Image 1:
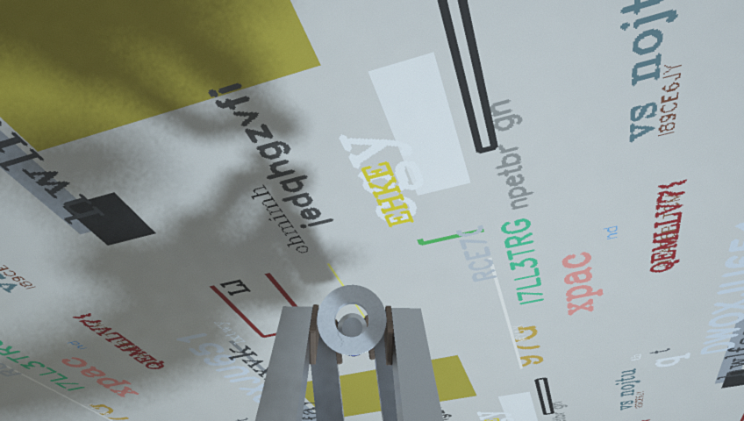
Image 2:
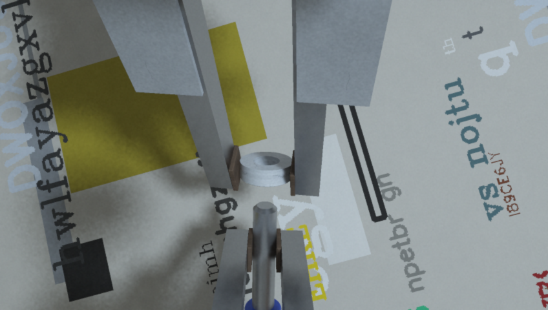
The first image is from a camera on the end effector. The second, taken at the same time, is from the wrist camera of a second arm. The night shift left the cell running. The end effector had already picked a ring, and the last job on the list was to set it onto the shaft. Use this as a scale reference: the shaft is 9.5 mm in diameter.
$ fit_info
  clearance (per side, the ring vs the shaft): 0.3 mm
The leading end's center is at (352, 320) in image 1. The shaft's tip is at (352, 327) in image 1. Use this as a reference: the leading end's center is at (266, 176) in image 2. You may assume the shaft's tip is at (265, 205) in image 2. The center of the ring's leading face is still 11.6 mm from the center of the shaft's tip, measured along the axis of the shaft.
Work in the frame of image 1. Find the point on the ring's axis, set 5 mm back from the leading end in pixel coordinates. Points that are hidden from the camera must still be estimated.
(351, 319)
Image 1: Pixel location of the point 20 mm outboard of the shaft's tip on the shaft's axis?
(351, 323)
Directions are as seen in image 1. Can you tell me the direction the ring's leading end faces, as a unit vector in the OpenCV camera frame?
[-0.02, 0.26, 0.97]
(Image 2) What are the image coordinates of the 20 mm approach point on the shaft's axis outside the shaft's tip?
(266, 157)
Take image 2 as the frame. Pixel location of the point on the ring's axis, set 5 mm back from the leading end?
(266, 164)
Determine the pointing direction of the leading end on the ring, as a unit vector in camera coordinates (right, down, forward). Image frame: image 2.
[-0.02, 0.94, 0.34]
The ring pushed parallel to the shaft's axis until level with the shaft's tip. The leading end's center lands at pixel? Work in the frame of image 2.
(265, 203)
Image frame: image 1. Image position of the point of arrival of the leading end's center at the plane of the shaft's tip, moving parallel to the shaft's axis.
(352, 323)
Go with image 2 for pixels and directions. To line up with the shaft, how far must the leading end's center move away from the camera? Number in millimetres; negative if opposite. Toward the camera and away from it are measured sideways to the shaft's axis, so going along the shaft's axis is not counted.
-1
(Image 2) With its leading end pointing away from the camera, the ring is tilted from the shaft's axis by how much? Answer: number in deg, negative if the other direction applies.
0
